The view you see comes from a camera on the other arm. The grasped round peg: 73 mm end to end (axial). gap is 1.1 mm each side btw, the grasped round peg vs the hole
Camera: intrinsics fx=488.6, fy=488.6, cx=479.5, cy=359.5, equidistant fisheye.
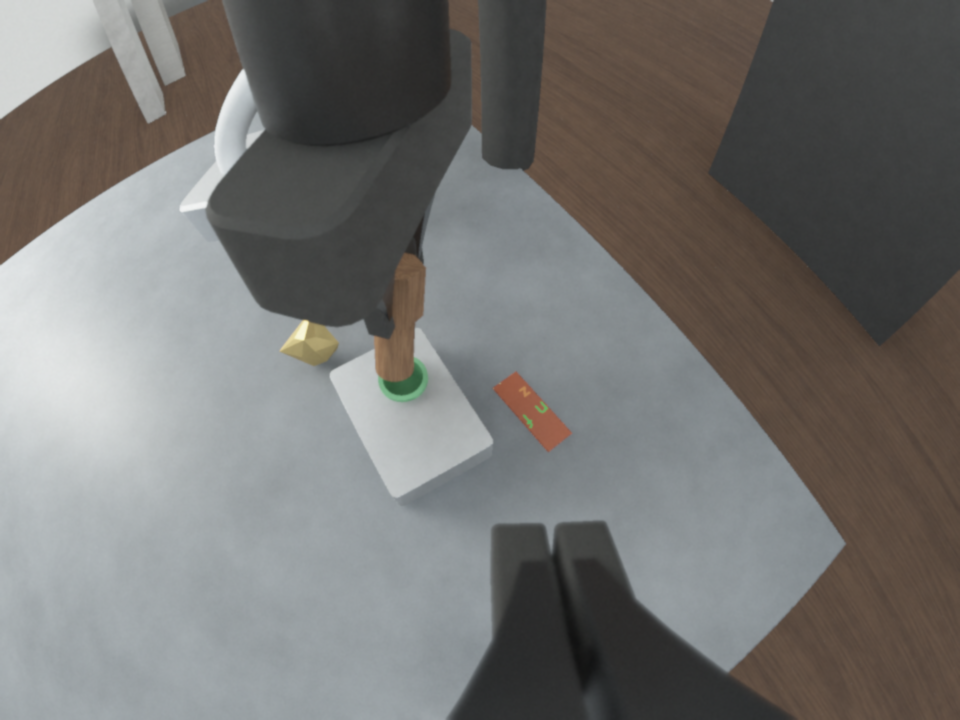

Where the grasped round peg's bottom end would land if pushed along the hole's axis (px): [396, 375]
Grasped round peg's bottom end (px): [394, 368]
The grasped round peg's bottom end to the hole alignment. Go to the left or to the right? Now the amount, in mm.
Right, 3.2 mm
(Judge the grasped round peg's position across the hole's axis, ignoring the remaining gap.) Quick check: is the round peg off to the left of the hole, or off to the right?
It's off to the left.
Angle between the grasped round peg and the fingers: 21 degrees
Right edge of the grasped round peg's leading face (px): [413, 365]
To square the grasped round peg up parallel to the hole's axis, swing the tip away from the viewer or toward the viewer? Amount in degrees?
Away, 17 degrees
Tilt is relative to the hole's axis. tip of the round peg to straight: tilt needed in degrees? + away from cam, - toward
+17°
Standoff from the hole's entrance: 10.6 mm
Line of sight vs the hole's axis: 28 degrees
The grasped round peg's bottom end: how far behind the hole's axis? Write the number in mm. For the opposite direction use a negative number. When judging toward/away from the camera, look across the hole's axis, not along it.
1.9
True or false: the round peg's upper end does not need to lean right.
true
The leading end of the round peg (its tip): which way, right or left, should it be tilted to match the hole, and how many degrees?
Right, 13°
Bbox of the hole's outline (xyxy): [382, 359, 422, 395]
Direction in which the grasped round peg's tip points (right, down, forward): [-0.11, 0.75, 0.65]
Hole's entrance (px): [402, 377]
